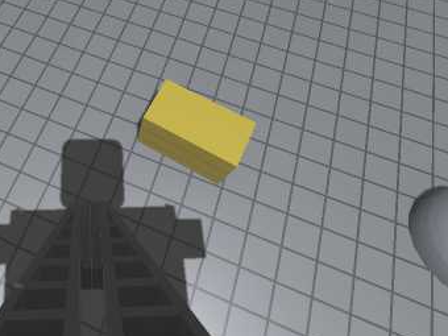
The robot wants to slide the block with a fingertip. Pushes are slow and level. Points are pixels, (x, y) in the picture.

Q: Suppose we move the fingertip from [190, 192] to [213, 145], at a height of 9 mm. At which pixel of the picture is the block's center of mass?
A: [192, 132]

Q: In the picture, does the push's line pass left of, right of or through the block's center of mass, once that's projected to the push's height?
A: Right of it

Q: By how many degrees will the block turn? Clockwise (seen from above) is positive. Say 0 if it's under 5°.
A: -34
